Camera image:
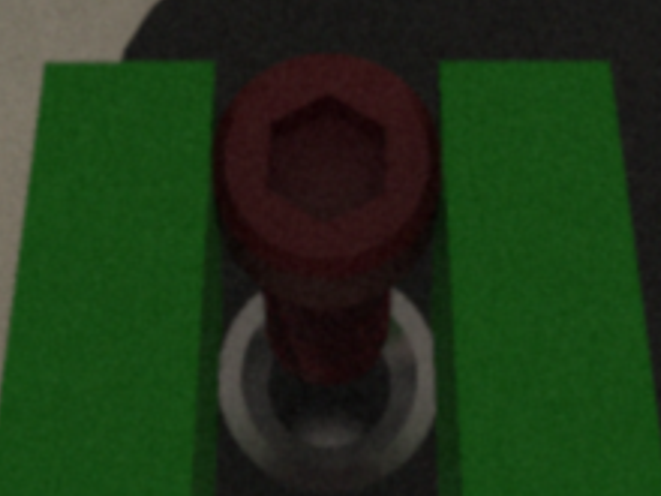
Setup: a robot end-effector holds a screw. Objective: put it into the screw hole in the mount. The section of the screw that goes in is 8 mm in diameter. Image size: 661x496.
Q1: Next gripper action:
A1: It's lined up and straight, so slide it straight in.
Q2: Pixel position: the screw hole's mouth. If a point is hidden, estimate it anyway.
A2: (329, 376)
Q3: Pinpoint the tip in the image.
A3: (327, 325)
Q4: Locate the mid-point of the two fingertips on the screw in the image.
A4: (326, 173)
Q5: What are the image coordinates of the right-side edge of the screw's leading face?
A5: (388, 325)
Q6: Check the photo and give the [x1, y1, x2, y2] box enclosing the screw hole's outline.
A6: [267, 315, 391, 440]
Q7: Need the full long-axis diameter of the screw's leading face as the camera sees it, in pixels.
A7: 122 px
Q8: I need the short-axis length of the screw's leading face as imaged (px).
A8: 120 px
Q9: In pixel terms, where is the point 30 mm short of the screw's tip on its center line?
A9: (326, 159)
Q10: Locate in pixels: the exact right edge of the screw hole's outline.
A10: (391, 377)
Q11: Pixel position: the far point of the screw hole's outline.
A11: (329, 314)
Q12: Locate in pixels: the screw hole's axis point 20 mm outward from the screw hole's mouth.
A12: (329, 286)
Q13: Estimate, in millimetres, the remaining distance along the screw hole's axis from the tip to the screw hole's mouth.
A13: 12 mm
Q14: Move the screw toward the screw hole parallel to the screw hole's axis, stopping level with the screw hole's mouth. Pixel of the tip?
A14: (327, 376)
